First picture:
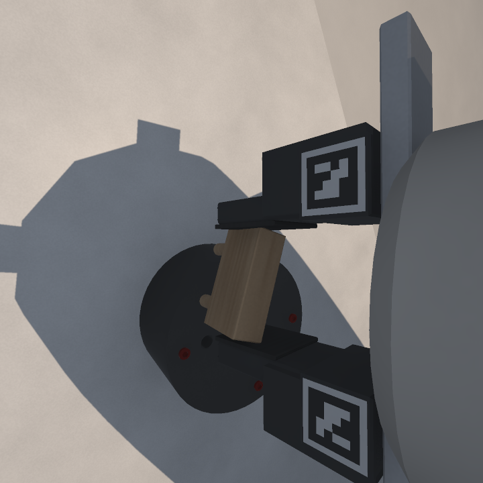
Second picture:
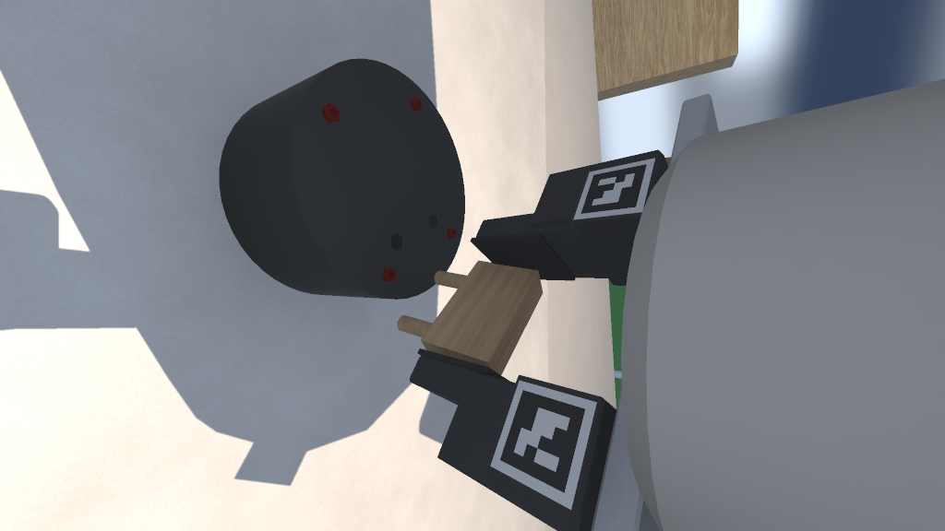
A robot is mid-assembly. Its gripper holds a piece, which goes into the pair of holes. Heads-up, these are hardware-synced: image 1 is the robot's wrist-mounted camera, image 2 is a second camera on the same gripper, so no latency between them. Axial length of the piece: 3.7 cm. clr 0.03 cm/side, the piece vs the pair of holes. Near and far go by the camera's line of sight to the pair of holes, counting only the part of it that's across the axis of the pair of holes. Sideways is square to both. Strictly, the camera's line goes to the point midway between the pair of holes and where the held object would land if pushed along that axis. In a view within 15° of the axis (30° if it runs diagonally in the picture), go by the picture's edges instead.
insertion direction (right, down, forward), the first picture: [-0.56, -0.11, 0.82]
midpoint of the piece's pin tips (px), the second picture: (420, 298)
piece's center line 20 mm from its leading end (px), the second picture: (469, 310)
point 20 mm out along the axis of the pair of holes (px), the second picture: (463, 227)
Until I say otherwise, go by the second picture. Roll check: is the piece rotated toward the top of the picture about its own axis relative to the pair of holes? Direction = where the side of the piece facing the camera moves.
no
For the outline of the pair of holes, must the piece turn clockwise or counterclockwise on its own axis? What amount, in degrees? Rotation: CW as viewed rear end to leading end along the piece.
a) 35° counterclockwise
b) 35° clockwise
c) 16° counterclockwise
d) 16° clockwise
d
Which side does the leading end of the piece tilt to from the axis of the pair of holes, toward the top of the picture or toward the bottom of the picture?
up
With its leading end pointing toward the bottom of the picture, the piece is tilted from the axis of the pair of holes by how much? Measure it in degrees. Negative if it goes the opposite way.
-8
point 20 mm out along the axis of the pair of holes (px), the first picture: (245, 336)
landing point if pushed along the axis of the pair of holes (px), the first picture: (205, 271)
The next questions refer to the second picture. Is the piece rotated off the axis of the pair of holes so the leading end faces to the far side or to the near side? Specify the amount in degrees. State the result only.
0°
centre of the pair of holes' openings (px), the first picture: (219, 320)
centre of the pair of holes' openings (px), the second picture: (417, 231)
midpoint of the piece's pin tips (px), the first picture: (211, 274)
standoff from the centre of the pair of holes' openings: 6 mm
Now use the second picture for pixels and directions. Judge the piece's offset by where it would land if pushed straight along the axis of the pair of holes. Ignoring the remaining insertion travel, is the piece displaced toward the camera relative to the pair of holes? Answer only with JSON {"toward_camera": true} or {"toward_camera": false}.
{"toward_camera": true}
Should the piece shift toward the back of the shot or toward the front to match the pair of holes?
Toward the back
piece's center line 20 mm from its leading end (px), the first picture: (234, 279)
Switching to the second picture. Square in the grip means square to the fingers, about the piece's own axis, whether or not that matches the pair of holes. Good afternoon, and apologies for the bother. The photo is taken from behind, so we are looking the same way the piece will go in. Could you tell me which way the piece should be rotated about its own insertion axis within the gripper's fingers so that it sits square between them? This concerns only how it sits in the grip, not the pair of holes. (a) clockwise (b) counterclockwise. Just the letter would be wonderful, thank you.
b
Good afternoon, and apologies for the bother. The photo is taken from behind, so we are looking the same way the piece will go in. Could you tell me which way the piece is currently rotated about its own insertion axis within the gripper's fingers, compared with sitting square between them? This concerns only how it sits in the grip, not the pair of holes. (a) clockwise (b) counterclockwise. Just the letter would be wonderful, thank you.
a
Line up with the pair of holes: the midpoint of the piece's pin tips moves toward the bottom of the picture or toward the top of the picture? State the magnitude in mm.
24 mm up
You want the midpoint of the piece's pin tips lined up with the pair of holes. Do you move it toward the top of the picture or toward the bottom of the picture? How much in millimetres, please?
24 mm up
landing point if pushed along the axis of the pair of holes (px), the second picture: (408, 298)
